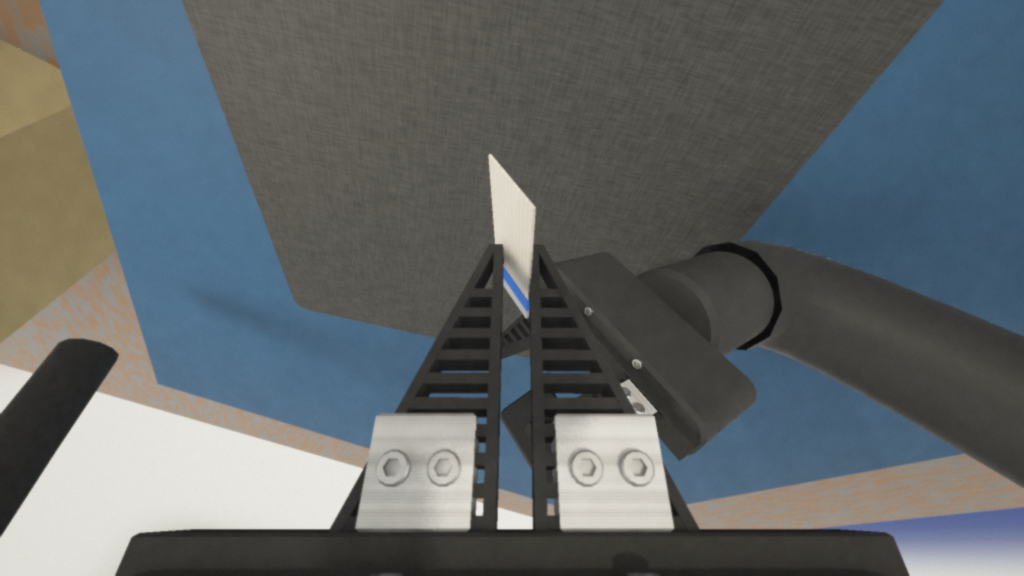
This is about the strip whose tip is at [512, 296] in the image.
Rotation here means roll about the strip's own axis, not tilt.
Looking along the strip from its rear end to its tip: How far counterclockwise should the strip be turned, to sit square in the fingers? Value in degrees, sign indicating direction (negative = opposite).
-31.7

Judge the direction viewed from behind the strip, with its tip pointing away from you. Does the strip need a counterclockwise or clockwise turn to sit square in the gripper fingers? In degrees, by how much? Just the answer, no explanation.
Clockwise, 31.7°
